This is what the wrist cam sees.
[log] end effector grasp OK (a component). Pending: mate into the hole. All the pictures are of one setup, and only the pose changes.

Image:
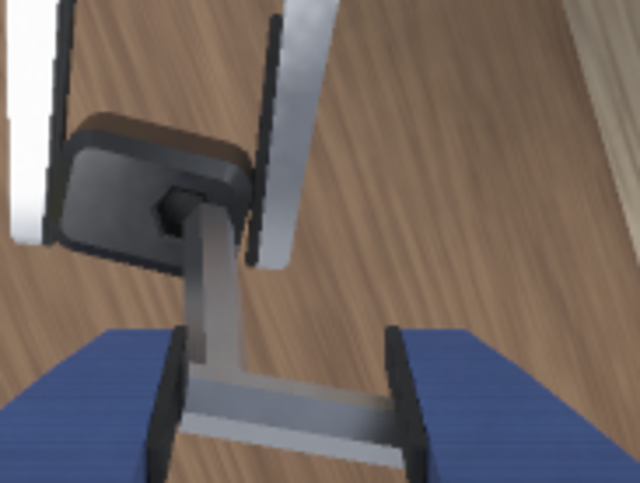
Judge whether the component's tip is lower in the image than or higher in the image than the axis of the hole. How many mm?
lower, 1 mm
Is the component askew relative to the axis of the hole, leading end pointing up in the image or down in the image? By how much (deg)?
up, 3.6°
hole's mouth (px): (182, 216)

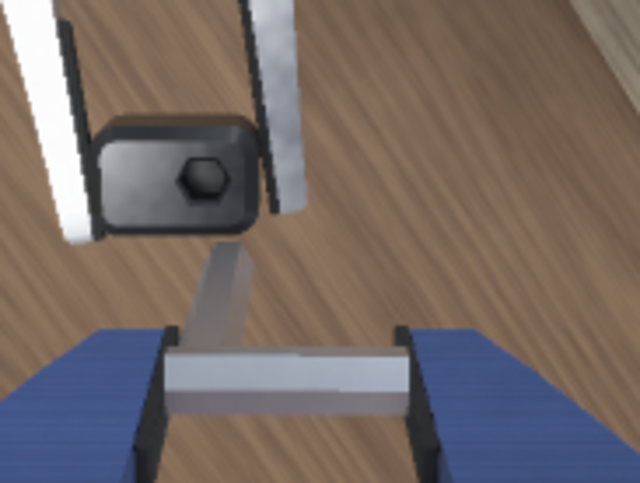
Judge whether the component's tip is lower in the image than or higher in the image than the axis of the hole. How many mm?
lower, 6 mm
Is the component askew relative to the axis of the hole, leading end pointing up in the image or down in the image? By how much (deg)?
down, 2.1°
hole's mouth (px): (203, 181)

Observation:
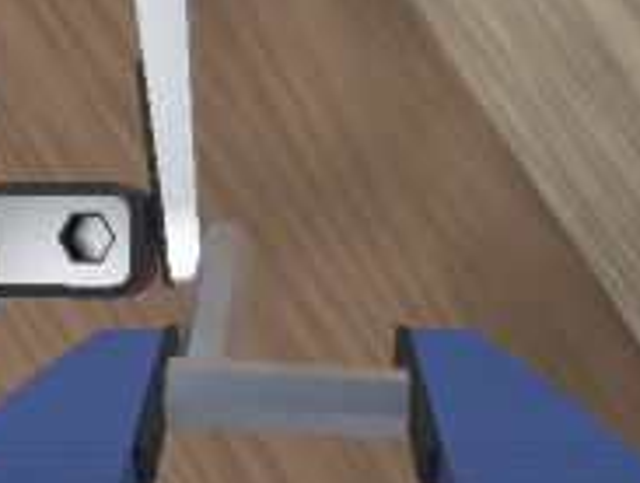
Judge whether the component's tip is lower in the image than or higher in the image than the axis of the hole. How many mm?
lower, 1 mm
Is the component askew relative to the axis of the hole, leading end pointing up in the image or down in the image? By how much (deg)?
up, 14.9°
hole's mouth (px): (86, 238)

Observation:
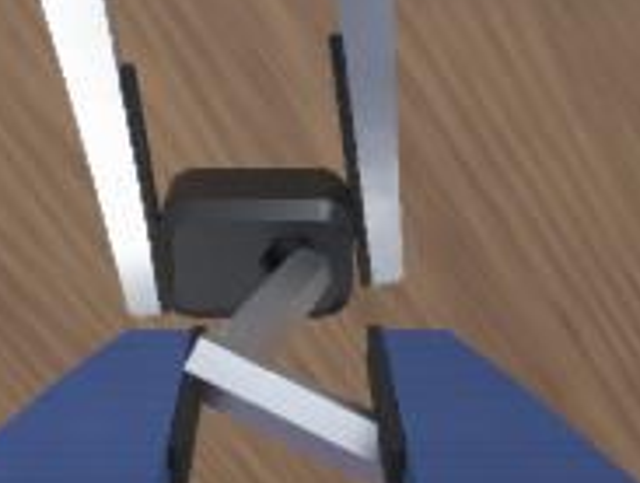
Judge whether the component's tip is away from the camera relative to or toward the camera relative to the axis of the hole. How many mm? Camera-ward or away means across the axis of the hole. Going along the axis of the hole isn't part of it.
away, 1 mm
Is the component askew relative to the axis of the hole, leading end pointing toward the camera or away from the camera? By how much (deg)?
away, 12.1°
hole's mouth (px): (290, 263)

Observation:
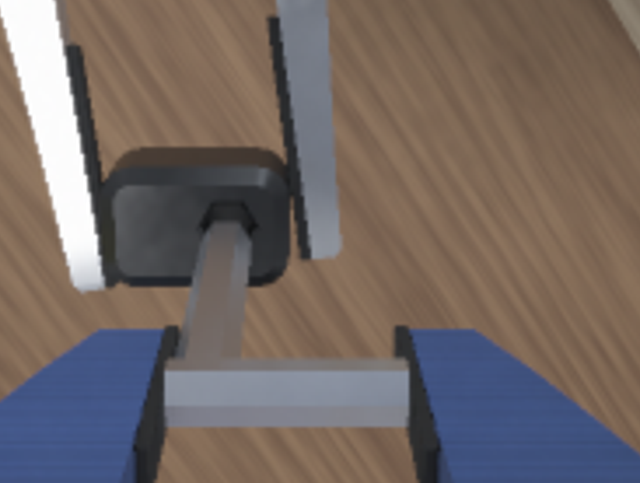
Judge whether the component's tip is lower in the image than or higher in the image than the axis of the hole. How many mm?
0 mm
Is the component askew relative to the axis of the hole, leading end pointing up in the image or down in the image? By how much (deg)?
0.0°
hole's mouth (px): (228, 229)

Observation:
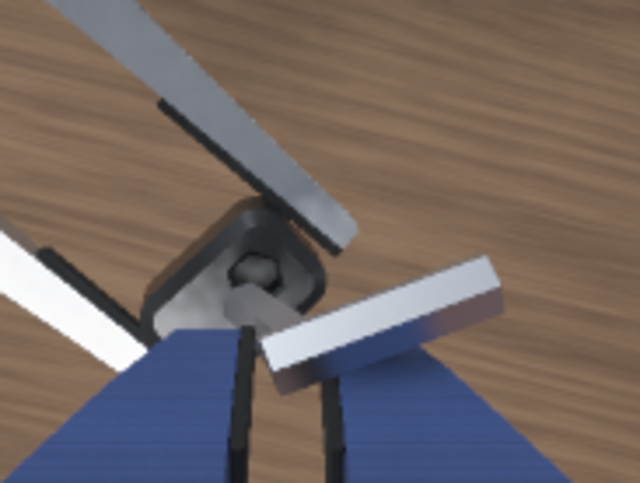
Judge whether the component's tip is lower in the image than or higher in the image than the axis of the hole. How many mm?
lower, 1 mm
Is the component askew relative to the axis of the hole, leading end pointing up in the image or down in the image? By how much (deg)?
down, 7.2°
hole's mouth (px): (255, 279)

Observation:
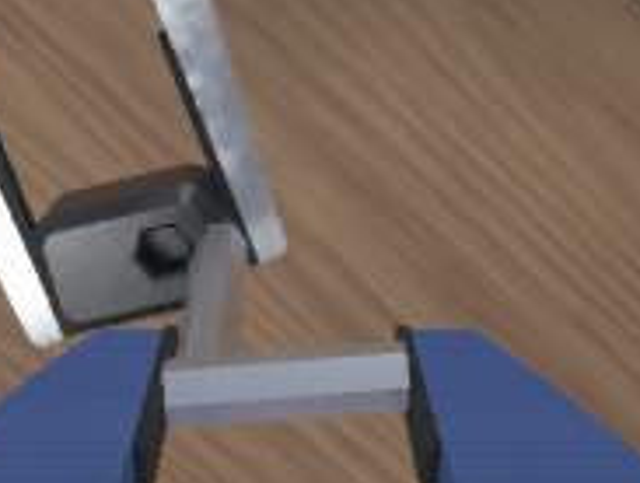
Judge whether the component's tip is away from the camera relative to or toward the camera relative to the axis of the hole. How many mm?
toward, 4 mm
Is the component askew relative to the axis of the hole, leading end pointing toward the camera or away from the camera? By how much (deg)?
away, 0.5°
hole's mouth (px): (163, 253)

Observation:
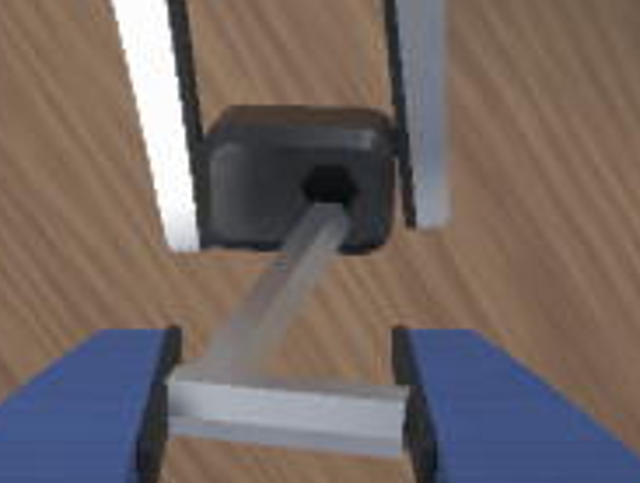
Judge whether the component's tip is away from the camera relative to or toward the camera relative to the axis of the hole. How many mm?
away, 4 mm
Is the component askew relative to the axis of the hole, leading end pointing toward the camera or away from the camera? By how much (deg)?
toward, 4.4°
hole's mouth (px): (329, 193)
